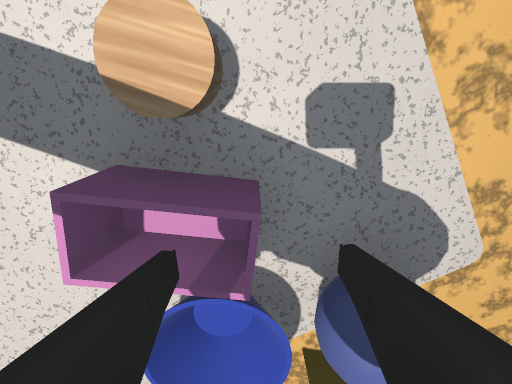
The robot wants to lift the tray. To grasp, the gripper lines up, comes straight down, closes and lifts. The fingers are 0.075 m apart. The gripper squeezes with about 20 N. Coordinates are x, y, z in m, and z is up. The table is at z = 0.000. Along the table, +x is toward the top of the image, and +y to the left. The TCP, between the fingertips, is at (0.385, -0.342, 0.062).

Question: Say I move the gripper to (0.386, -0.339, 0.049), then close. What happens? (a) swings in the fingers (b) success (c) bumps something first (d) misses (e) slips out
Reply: b

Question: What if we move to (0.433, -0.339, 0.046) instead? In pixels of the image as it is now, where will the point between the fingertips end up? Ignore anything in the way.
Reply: (251, 152)

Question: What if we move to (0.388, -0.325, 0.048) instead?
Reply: (225, 239)
